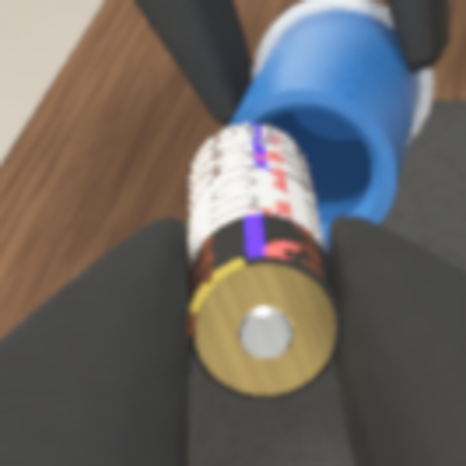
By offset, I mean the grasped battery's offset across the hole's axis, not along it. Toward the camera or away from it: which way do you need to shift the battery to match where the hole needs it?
Toward
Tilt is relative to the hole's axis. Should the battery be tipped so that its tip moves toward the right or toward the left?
Its tip should move toward the right.
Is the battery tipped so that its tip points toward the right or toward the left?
Its tip points toward the left.
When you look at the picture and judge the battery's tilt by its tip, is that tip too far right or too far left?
The tip is too far left.
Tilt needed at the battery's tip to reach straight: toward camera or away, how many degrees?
Toward, 14.8°
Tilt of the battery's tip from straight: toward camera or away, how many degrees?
Away, 14.8°
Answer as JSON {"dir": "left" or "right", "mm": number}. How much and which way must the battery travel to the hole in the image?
{"dir": "right", "mm": 6.1}
